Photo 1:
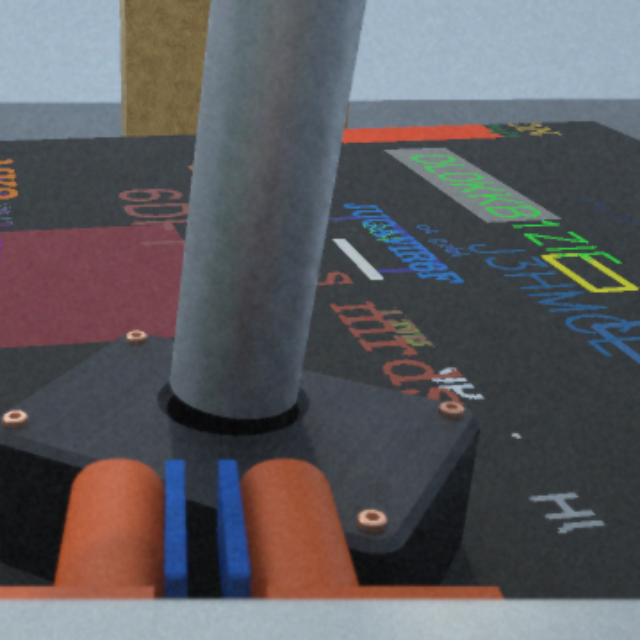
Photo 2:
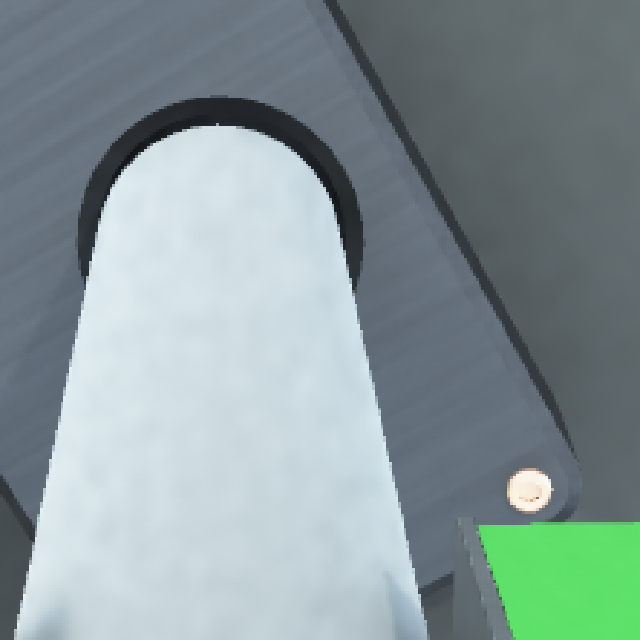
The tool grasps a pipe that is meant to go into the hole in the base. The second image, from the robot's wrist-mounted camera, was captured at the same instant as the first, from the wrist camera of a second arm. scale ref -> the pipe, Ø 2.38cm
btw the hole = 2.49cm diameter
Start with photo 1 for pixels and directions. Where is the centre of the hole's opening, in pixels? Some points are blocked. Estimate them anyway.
(233, 399)

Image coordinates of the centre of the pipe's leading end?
(233, 387)

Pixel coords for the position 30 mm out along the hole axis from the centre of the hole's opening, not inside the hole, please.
(238, 245)

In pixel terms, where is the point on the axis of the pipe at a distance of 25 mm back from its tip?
(251, 261)

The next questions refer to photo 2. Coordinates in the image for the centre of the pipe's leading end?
(218, 248)

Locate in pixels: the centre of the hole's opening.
(219, 244)

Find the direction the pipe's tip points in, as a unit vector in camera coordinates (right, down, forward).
[-0.01, -0.42, 0.91]

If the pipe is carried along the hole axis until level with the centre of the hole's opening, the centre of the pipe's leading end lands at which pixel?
(219, 244)

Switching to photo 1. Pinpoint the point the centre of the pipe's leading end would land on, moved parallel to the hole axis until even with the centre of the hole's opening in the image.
(233, 399)

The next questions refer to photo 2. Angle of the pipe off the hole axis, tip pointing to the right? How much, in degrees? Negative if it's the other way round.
-3.6

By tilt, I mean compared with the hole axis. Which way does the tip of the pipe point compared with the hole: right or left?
Left

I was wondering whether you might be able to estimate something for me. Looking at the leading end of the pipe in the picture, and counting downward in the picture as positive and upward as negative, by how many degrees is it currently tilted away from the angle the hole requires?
-4.0°

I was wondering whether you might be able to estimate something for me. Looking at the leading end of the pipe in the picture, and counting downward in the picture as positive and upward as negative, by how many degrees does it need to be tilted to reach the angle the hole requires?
+4.0°

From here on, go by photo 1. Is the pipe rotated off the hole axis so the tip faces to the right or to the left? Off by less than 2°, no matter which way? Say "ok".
Left
